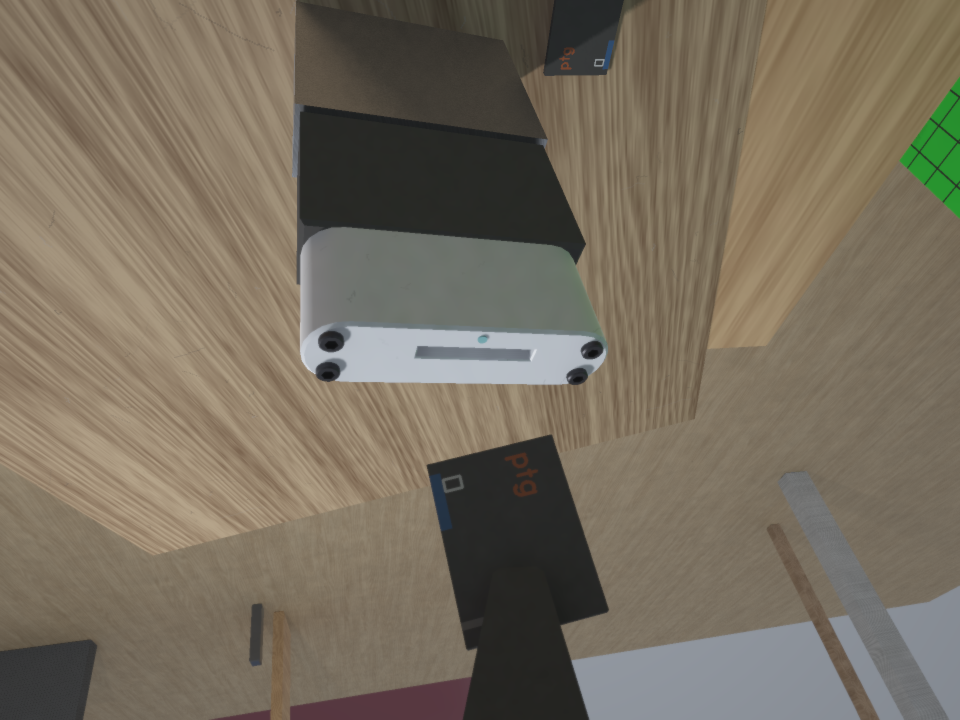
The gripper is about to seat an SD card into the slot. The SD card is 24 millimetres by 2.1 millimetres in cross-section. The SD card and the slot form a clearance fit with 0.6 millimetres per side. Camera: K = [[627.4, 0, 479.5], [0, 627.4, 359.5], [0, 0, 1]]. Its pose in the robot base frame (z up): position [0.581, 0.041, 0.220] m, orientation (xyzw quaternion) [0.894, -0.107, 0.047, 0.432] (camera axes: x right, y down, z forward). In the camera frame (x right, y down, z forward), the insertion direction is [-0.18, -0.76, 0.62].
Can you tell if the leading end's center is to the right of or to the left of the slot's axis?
left
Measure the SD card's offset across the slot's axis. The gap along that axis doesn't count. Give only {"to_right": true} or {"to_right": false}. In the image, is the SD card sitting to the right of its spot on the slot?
{"to_right": false}
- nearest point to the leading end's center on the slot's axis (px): [497, 446]
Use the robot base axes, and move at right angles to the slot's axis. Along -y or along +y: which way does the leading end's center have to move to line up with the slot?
+y
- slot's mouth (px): [476, 354]
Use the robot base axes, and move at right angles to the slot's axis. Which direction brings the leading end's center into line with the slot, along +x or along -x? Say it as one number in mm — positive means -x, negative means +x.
-2
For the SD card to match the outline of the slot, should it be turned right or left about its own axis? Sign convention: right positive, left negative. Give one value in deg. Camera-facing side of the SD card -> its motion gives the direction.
18
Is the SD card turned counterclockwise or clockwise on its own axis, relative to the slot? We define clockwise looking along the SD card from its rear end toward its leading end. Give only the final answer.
counterclockwise
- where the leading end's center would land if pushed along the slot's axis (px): [469, 358]
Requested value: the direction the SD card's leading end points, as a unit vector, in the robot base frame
[-0.04, 0.18, -0.98]
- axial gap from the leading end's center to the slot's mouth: 23 mm
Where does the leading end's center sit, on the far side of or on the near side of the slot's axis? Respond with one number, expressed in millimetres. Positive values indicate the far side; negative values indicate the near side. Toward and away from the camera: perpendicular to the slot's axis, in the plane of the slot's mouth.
1
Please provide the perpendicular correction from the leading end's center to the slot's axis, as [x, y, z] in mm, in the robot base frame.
[1.7, 0.9, 0.0]
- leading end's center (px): [489, 450]
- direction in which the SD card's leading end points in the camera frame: [-0.24, -0.85, 0.47]
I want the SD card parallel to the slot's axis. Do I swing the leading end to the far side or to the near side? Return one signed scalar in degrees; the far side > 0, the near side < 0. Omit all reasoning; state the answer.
10
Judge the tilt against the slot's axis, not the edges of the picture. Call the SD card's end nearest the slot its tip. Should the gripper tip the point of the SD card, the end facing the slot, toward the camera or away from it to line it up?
Away from it
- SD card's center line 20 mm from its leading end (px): [518, 557]
